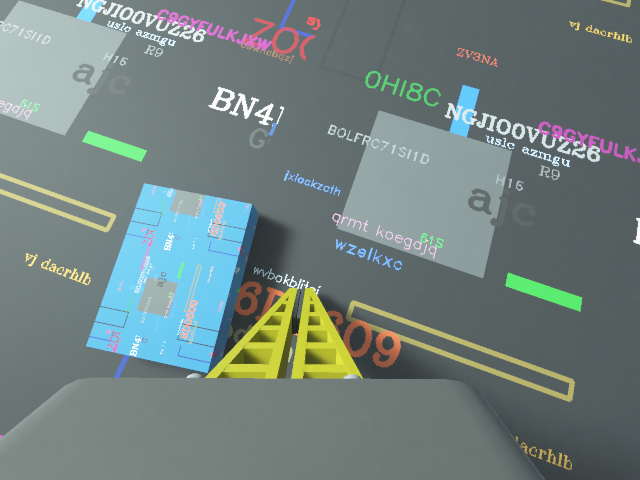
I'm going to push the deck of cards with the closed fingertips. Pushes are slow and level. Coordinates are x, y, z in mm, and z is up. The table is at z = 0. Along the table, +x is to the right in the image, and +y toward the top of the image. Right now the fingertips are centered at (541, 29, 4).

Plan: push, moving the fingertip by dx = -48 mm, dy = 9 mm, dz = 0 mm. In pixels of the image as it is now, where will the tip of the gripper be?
(212, 278)

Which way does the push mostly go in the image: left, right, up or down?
left

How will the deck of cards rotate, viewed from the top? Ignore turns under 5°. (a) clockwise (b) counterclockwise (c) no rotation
c

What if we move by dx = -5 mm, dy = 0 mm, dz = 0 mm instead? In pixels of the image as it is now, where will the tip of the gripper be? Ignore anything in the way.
(292, 295)

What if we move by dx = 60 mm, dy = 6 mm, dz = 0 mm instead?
(413, 283)

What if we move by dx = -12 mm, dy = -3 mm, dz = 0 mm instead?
(278, 302)
